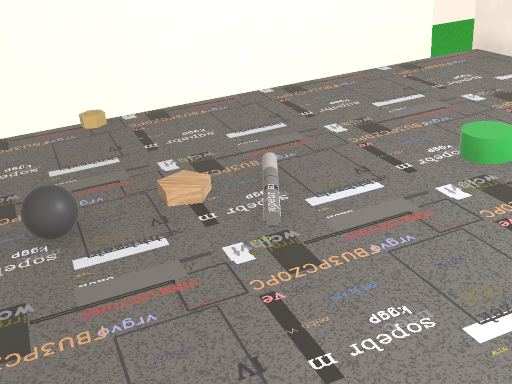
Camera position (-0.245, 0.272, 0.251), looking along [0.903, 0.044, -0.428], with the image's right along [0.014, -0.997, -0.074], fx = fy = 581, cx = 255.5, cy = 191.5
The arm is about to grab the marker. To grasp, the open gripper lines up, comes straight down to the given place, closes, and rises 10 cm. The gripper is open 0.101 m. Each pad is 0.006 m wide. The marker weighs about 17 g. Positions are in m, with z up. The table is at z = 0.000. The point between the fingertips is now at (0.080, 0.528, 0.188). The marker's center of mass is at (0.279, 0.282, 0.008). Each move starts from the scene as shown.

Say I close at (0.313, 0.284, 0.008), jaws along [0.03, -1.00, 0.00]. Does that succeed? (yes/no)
yes

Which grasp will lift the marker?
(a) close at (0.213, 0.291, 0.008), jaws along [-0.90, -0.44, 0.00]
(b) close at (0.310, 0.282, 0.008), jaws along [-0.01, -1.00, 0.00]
(b)

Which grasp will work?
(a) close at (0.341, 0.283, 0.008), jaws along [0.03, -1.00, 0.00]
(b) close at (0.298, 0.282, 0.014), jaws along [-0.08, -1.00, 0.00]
(a)
